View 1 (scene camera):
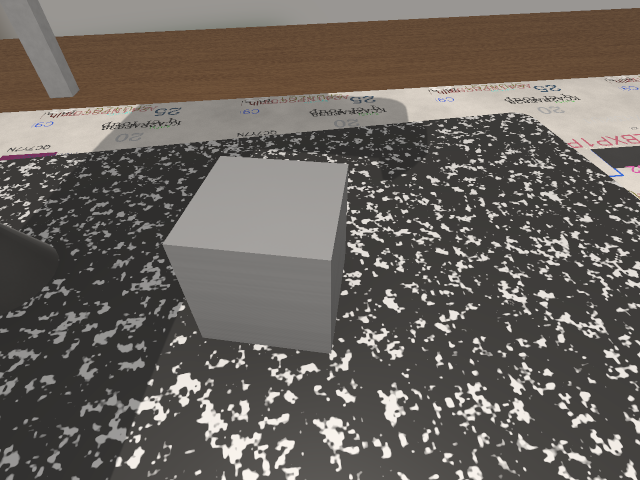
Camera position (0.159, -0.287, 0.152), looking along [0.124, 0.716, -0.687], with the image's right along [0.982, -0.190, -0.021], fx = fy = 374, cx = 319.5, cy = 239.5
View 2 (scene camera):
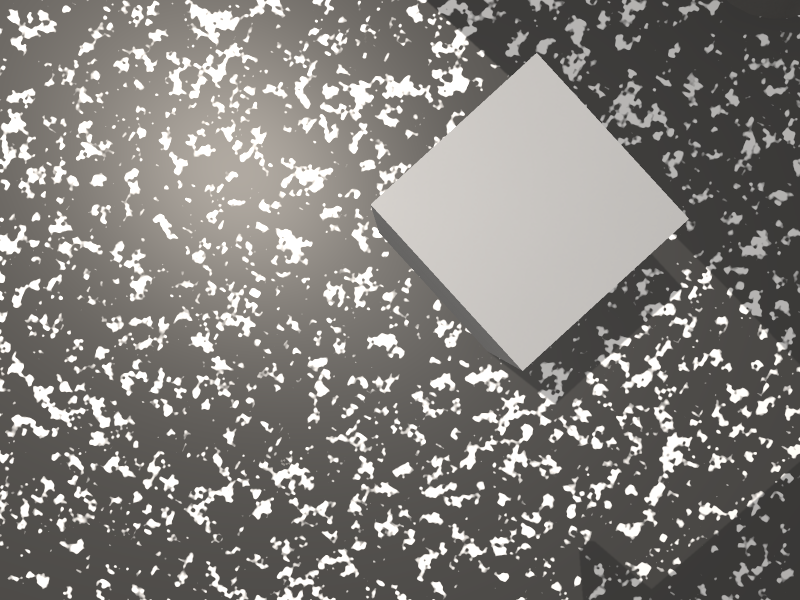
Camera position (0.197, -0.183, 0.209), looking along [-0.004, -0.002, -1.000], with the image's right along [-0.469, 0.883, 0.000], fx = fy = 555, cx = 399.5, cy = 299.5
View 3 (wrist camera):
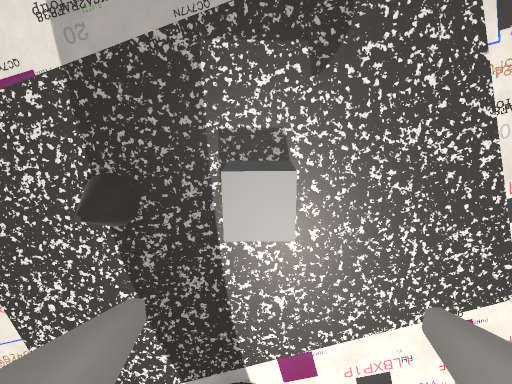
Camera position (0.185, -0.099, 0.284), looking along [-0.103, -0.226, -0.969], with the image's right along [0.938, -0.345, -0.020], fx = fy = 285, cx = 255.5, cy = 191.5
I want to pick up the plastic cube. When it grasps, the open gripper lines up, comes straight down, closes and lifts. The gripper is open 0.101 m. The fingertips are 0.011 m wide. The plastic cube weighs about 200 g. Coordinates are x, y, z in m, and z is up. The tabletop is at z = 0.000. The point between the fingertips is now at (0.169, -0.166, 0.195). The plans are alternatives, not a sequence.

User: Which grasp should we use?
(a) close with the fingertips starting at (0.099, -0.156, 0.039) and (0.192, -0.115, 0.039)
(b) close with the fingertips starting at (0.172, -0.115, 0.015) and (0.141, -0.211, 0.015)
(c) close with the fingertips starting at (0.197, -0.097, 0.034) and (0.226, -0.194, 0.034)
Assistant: (b)

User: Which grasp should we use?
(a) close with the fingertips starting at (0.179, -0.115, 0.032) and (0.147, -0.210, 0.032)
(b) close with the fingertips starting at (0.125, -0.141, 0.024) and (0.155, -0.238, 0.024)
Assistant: (a)

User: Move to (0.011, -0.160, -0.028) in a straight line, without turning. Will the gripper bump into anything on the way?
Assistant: Yes.

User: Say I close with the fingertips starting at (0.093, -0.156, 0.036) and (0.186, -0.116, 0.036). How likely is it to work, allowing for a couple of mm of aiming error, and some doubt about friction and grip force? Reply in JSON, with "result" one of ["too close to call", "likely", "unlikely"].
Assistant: {"result": "unlikely"}

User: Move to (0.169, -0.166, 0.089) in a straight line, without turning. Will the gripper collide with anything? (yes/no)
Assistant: no

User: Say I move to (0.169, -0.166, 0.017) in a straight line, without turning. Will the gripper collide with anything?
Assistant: No.

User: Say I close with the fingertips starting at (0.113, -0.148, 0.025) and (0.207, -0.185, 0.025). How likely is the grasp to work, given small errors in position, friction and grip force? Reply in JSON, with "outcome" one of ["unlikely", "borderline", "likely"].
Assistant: {"outcome": "likely"}

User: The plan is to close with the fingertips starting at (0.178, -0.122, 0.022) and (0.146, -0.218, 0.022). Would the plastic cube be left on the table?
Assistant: No

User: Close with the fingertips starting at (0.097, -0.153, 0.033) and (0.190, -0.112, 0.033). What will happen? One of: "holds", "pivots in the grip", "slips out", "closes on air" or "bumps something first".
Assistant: slips out

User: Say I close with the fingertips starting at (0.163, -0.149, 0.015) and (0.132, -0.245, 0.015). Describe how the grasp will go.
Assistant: A finger hits the plastic cube on the way in.

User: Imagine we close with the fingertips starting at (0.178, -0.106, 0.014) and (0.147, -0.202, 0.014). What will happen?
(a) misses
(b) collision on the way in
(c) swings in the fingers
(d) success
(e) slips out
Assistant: d

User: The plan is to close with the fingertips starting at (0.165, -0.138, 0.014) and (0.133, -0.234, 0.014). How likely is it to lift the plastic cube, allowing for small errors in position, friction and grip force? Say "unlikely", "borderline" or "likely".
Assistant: unlikely
